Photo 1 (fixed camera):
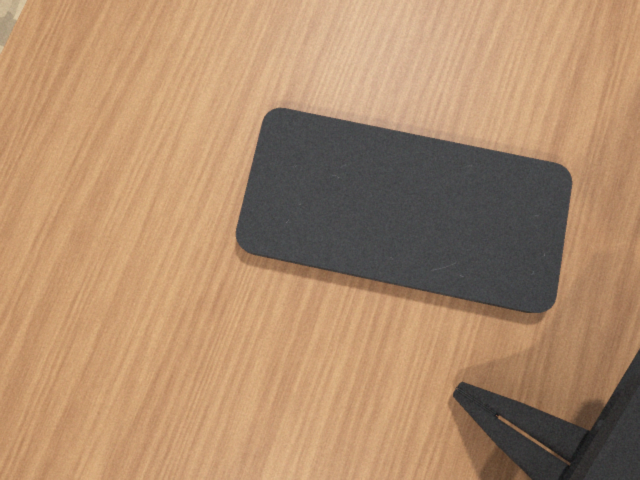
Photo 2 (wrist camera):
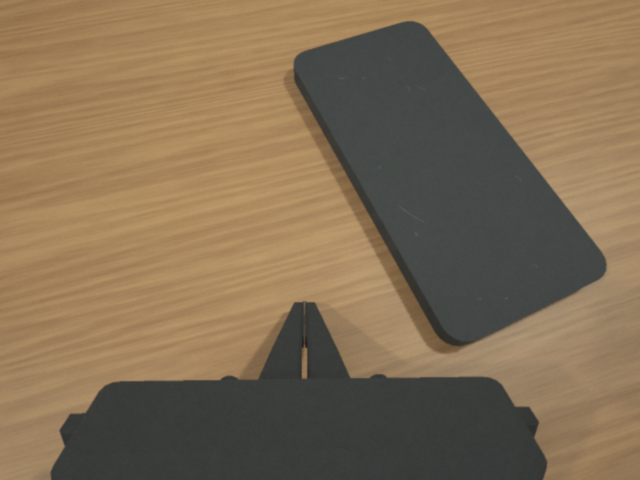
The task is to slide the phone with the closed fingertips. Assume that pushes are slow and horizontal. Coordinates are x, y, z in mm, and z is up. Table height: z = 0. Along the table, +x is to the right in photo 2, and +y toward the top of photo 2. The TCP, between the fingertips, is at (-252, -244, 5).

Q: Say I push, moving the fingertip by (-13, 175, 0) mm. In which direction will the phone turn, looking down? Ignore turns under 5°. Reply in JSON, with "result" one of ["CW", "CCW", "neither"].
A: {"result": "neither"}

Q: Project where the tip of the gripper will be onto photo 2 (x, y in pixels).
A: (287, 2)

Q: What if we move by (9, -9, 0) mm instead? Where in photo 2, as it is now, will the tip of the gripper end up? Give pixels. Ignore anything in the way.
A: (326, 330)
